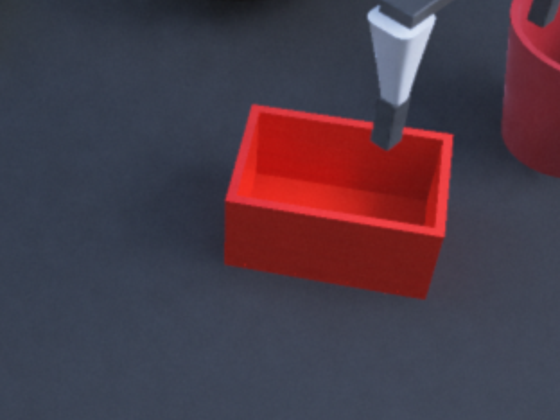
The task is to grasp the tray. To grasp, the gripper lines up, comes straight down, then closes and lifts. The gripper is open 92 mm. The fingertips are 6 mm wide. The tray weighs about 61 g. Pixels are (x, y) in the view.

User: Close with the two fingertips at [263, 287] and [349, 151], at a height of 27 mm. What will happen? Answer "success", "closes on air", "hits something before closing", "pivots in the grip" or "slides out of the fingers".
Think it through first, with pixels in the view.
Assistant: Way in: a finger hits the tray at [362, 125].
Answer: hits something before closing
